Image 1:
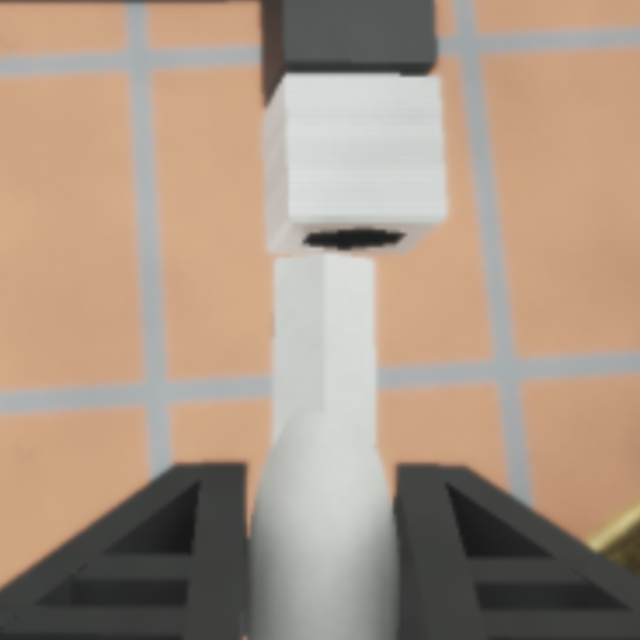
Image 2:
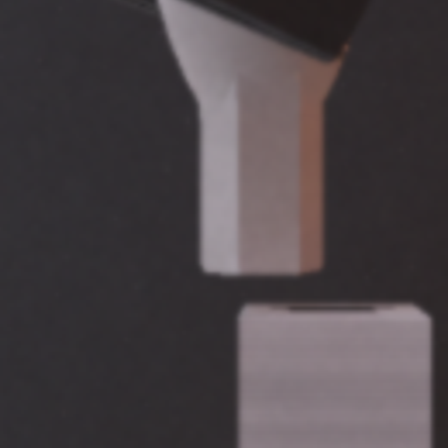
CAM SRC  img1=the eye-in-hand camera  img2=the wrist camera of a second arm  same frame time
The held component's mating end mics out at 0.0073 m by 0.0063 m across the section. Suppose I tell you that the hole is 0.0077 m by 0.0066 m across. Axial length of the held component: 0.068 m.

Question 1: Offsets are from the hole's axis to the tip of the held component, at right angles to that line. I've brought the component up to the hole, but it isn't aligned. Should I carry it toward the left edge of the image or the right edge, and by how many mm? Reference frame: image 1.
The right edge, 2 mm

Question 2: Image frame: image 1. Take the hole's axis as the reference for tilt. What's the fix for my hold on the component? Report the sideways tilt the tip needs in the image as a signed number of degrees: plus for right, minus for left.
-2.2°

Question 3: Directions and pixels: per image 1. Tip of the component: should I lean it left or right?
Left.

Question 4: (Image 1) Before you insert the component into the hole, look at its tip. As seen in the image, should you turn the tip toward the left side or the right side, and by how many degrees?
The left side, 2.2 degrees

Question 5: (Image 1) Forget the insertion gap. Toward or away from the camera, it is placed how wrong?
Too much toward the camera
